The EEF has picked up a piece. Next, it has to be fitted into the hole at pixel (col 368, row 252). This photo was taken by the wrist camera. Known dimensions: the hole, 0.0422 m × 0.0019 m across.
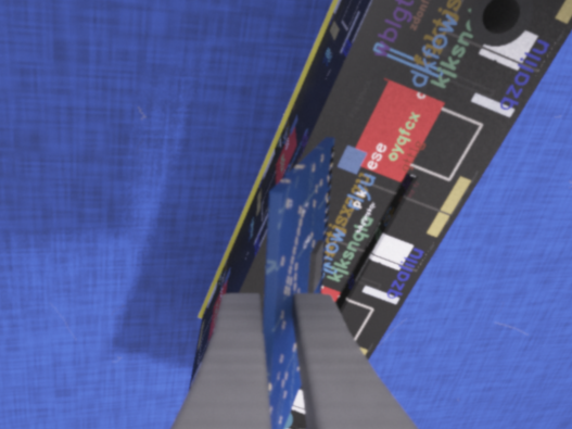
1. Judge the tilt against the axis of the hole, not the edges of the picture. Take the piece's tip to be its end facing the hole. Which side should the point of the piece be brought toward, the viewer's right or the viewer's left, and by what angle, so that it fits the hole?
The viewer's left, 11°

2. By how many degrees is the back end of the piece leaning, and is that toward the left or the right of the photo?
11°, toward the left.

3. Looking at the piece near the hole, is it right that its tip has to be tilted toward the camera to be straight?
Yes

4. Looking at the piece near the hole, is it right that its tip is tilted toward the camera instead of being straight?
No

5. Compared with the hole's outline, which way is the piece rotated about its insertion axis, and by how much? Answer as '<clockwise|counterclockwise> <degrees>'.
counterclockwise 21

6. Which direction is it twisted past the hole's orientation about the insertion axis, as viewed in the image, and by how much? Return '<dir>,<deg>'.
counterclockwise,21

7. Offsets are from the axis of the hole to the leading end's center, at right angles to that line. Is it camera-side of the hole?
Yes.

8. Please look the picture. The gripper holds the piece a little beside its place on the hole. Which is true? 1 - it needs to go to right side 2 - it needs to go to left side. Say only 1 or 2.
1

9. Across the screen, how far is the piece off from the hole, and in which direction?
9.4 mm to the left
